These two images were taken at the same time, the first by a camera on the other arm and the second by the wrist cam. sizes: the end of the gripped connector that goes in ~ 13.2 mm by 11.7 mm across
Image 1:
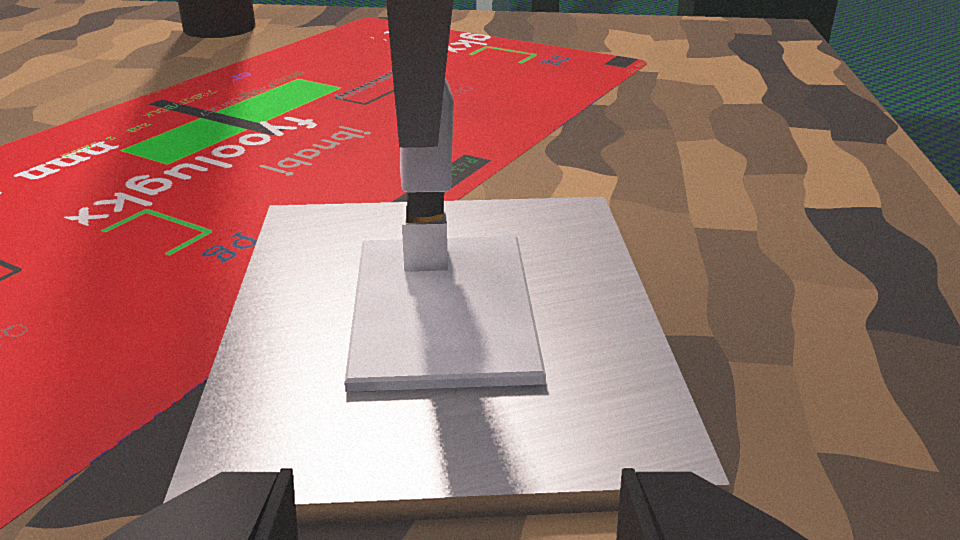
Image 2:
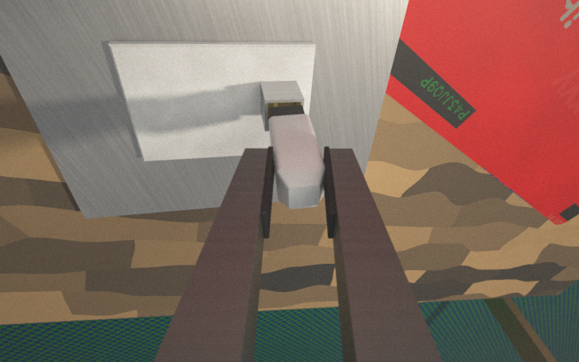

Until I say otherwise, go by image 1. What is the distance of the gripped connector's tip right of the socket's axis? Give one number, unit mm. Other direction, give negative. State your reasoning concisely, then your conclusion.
Tip at (424, 207), socket at (424, 213)
Gap along the axis ≈ 1.7 mm
Pushed straight in, it lands at (425, 212)
Its miss has a component of 0.9 px right
Scale that way ≈ 3.01 px/mm
Offset = 0.9 / 3.01 = 0.3 mm
Final answer: 0.3

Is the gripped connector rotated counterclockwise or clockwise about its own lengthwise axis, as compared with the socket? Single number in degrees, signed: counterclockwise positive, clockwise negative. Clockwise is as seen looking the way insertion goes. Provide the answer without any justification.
4

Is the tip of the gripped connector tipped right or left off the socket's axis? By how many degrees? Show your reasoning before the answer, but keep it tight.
Tip at (424, 207)
20 mm back along its center line: (425, 152)
If it were straight, that would be at (422, 151)
The difference has a component of 2.9 px right
At about 3.14 px/mm, that's 2.9 / 3.14 = 0.9 mm
Its back end leans asin(0.9 / 20) = 3° that way, so its tip points left
Final answer: 3 degrees left

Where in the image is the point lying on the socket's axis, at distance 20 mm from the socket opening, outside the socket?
(422, 157)

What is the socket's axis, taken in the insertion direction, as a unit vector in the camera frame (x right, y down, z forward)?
[0.00, 0.86, 0.51]

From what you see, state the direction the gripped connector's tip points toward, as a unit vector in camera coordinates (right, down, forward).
[-0.05, 0.84, 0.54]

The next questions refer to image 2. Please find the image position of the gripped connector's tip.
(286, 118)

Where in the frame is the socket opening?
(284, 115)

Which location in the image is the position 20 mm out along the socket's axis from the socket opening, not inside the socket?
(292, 142)

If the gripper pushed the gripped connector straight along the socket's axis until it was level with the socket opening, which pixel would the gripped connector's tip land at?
(285, 116)

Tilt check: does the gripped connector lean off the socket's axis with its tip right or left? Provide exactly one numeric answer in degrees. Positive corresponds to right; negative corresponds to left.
3

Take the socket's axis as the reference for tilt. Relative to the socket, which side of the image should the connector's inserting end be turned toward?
Left
